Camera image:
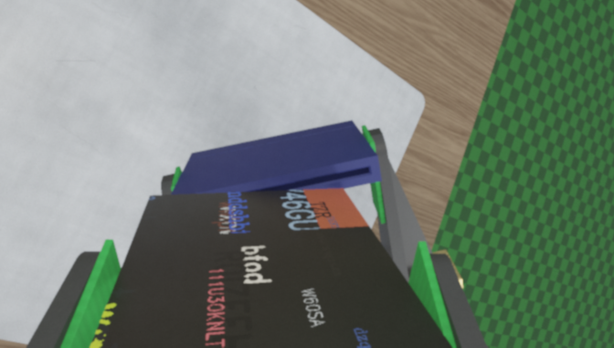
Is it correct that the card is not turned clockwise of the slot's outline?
No
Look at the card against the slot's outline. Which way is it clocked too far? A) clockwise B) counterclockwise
A
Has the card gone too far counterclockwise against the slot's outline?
No
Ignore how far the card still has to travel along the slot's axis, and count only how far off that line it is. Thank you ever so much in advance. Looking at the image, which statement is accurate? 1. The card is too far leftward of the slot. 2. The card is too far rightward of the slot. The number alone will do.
1
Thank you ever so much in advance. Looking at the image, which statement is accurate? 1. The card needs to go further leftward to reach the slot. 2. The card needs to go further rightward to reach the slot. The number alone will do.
2
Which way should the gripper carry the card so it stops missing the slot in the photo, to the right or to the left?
It should carry it to the right.
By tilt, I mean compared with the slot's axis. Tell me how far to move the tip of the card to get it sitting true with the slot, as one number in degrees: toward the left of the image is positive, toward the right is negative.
-5°
